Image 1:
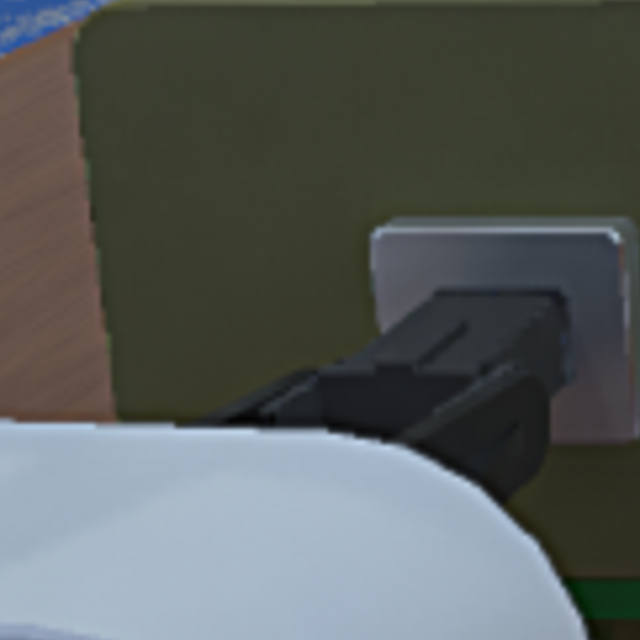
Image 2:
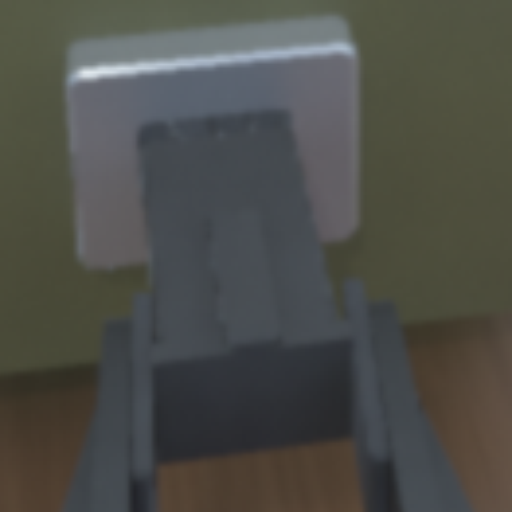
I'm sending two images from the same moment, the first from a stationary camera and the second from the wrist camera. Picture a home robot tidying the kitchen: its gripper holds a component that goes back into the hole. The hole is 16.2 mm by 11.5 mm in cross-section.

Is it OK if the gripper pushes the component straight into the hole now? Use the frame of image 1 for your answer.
Yes. It's lined up and straight, so guide it straight in.

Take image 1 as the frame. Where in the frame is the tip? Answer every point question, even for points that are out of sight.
(495, 343)

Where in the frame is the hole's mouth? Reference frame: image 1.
(502, 337)

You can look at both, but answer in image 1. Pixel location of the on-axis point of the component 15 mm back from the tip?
(446, 385)

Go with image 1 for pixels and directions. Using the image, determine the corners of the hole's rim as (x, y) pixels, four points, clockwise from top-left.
(429, 288), (567, 288), (576, 387), (439, 386)

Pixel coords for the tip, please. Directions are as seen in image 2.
(219, 175)

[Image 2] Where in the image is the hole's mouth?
(216, 161)

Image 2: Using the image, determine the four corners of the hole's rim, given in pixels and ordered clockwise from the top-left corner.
(136, 123), (293, 107), (294, 197), (141, 214)

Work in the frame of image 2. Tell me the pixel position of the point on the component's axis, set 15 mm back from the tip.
(237, 286)

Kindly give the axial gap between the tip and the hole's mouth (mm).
2.3

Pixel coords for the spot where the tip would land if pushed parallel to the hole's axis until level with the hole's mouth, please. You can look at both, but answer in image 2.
(216, 160)

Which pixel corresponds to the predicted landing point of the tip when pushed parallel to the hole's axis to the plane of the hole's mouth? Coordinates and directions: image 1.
(502, 337)
